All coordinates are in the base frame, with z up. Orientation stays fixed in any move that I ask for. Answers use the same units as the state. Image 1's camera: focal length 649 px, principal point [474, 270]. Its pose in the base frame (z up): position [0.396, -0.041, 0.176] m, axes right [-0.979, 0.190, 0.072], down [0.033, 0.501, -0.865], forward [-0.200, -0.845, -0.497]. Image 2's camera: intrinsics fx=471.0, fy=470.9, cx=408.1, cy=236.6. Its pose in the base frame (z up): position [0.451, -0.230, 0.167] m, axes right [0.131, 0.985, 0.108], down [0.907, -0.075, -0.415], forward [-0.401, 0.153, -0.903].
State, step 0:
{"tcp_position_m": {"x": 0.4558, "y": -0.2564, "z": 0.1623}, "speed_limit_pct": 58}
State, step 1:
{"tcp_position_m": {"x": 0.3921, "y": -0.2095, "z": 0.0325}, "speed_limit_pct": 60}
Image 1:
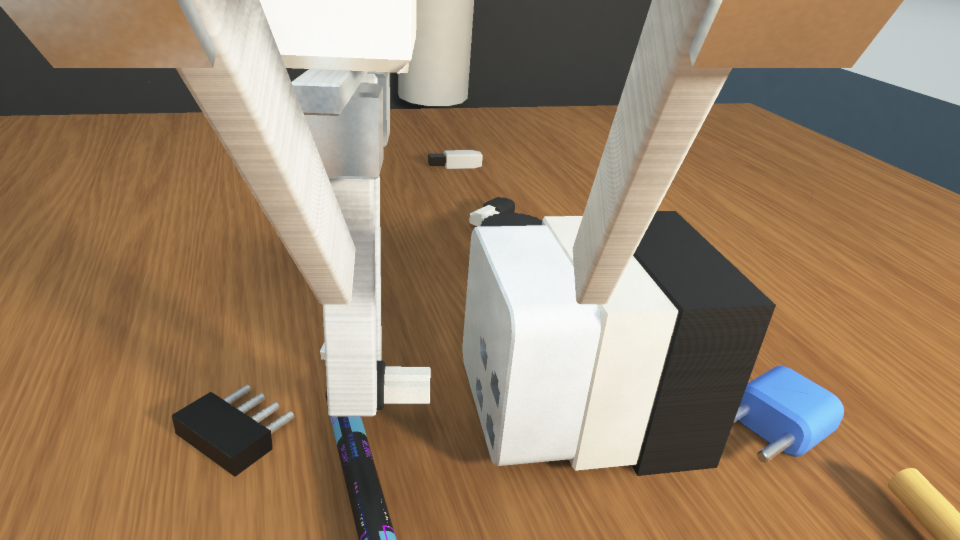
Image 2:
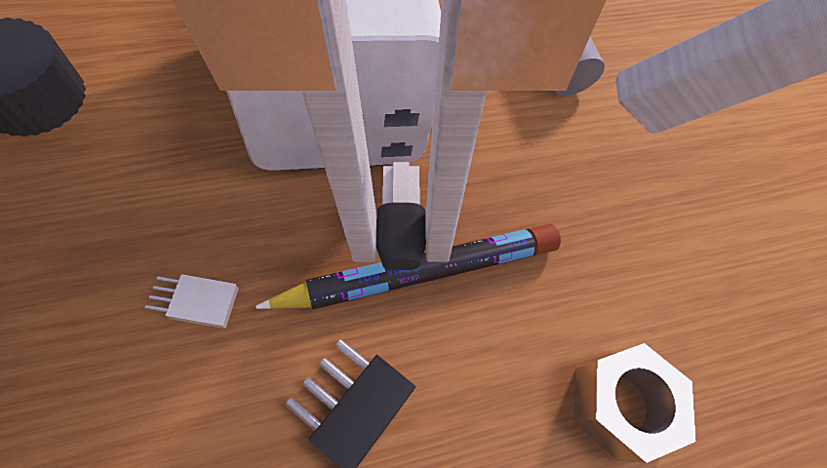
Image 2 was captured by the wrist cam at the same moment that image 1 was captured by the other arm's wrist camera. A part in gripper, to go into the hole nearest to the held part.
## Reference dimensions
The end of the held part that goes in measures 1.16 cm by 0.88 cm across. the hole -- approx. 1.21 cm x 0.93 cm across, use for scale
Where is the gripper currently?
{"x": 0.3921, "y": -0.2095, "z": 0.0325}
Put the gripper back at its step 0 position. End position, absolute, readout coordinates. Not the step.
{"x": 0.4558, "y": -0.2564, "z": 0.1623}
